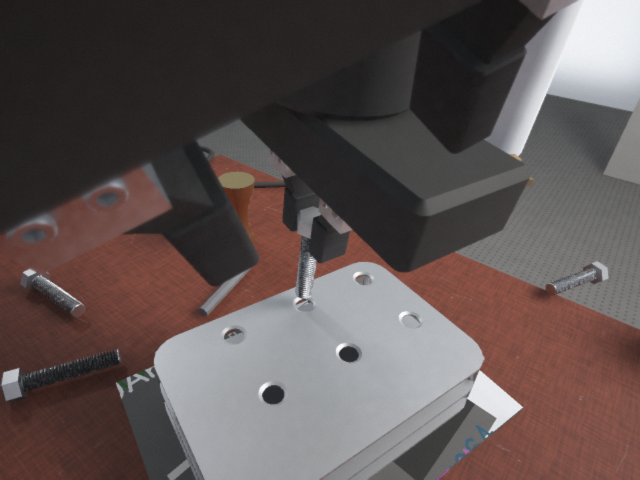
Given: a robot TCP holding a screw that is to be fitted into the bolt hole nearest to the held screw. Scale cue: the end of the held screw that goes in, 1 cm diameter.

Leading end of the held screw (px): (303, 293)
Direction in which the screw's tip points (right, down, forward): [-0.12, 0.75, 0.65]
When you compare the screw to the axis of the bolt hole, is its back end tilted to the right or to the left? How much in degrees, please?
Right, 4°
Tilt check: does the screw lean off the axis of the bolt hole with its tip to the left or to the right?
Left
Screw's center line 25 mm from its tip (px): (307, 262)
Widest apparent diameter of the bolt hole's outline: 18 px
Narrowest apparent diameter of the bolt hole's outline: 12 px
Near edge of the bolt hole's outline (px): (304, 310)
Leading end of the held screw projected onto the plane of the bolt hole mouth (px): (303, 302)
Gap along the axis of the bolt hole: 7.7 mm
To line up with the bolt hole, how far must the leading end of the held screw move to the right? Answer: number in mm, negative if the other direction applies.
+0.9
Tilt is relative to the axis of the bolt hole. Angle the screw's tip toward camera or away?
toward
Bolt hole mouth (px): (304, 304)
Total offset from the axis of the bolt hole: 1.5 mm
